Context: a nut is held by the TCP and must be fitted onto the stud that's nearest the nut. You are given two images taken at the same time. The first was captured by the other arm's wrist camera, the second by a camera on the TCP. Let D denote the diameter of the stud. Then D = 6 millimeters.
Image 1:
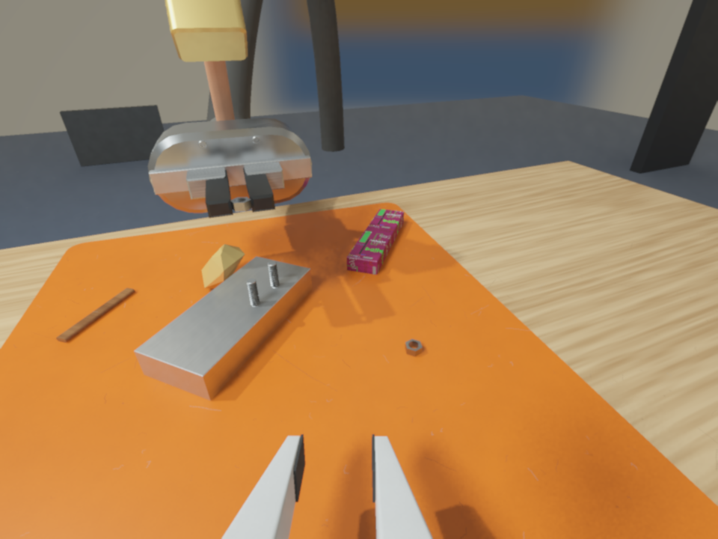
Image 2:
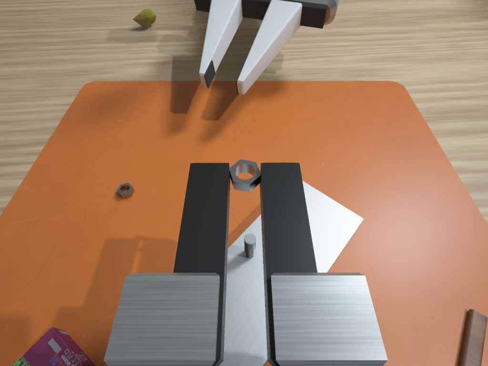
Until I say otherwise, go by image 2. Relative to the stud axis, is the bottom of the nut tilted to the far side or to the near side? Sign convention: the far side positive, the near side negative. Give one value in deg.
2
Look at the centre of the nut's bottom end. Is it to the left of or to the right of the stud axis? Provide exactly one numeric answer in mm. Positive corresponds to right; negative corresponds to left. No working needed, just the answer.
-2
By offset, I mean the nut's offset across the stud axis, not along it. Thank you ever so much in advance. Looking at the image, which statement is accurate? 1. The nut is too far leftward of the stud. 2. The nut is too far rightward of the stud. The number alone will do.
1
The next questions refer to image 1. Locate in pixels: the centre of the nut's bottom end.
(242, 208)
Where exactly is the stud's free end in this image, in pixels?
(251, 280)
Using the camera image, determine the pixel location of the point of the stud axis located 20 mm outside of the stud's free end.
(245, 253)
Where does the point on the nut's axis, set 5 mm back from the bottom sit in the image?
(240, 200)
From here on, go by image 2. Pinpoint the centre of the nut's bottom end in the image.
(245, 180)
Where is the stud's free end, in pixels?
(250, 238)
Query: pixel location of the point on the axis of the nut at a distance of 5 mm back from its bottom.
(245, 171)
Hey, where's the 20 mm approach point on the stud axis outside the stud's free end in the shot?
(250, 219)
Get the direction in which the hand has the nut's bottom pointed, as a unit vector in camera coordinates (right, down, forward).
[0.01, 0.56, 0.83]
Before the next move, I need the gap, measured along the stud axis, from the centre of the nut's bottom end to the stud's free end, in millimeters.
48
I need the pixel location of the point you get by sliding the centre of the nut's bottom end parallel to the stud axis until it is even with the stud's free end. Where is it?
(245, 238)
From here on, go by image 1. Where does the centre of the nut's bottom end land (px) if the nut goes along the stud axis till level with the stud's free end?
(255, 280)
